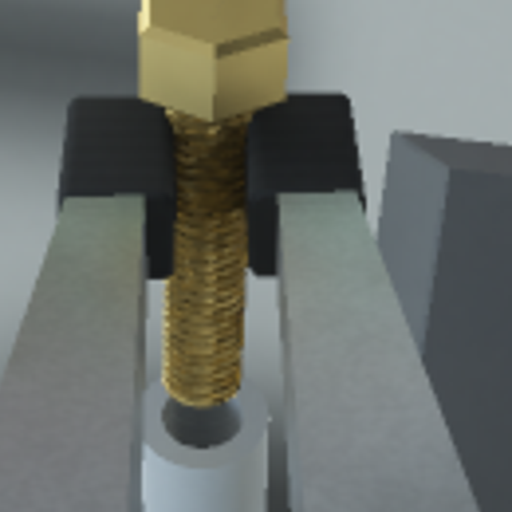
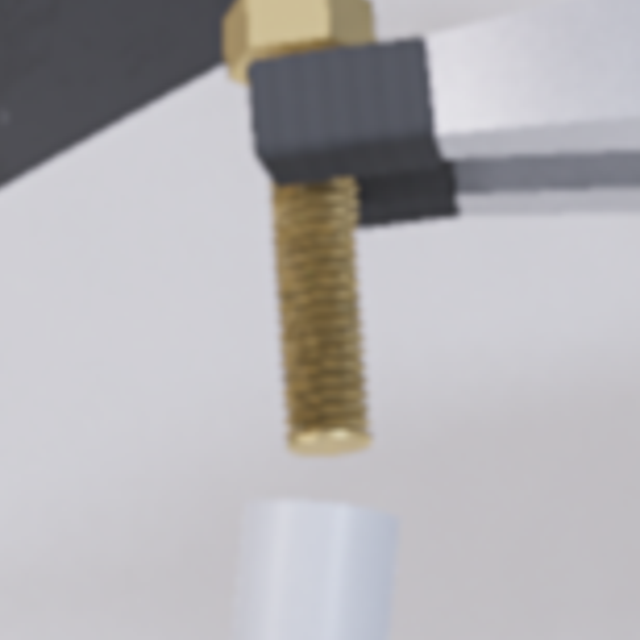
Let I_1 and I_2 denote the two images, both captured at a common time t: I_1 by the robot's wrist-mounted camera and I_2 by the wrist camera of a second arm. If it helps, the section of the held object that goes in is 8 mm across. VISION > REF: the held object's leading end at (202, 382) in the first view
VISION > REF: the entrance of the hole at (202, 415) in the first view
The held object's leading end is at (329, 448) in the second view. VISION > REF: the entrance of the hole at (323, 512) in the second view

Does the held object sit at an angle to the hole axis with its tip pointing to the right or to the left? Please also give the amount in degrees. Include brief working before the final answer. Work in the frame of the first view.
Tip at (202, 382)
30 mm back along its center line: (210, 134)
If it were straight, that would be at (197, 171)
The difference has a component of 13.4 px to the right
At about 11.4 px/mm, that's 13.4 / 11.4 = 1.2 mm
Its rear end leans asin(1.2 / 30) = 2° that way, so its tip points to the left
Answer: 2° left
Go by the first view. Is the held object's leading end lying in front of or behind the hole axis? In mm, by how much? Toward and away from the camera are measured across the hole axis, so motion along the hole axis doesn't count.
0.0 mm
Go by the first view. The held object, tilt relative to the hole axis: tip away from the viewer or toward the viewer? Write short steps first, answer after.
If it were straight, the held object would be seen about 37° from end-on
It's seen about 47° from end-on
Its rear end leans 47 - 37 = 10° away from the viewer, so its tip points toward the viewer
Answer: Toward
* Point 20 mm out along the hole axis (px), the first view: (199, 289)
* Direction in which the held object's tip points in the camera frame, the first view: [-0.02, 0.90, 0.43]
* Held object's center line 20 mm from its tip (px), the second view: (314, 230)
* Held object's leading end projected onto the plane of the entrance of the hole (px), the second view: (323, 512)
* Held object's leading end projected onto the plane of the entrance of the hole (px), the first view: (203, 415)
